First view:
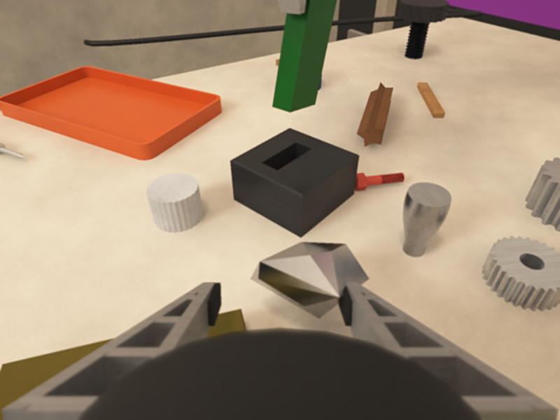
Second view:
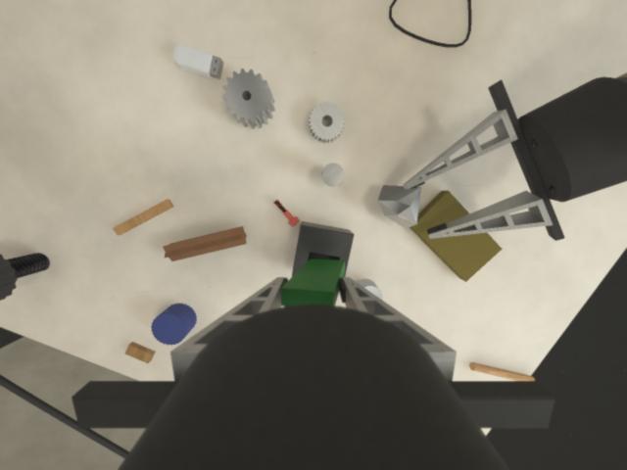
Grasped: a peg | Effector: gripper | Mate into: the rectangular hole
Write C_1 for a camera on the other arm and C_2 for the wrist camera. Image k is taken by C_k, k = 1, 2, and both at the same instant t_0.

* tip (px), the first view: (294, 105)
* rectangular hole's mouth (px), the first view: (287, 155)
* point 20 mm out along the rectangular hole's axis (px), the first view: (287, 122)
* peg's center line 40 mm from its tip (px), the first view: (310, 18)
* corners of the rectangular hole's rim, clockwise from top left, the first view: (261, 162), (296, 142), (311, 148), (277, 170)
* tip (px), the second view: (327, 265)
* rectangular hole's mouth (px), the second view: (323, 260)
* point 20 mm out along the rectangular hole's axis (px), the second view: (325, 266)
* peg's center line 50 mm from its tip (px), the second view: (314, 286)
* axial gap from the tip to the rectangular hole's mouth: 30.6 mm
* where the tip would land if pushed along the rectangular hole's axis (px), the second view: (324, 255)
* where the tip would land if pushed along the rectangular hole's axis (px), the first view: (293, 158)

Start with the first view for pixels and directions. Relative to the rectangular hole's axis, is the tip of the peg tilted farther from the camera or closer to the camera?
closer

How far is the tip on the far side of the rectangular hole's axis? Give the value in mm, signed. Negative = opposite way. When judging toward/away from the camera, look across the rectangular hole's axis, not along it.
-3.0

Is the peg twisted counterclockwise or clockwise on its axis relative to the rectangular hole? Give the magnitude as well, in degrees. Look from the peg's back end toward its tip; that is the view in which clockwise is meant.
counterclockwise, 10 deg

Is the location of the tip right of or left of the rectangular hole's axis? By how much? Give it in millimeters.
right, 3.5 mm

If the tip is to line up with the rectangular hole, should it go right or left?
left

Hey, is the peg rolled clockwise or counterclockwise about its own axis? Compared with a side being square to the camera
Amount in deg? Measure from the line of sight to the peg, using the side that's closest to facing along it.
clockwise, 25 deg

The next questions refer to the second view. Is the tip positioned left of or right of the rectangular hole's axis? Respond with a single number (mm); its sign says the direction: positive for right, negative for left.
2.0
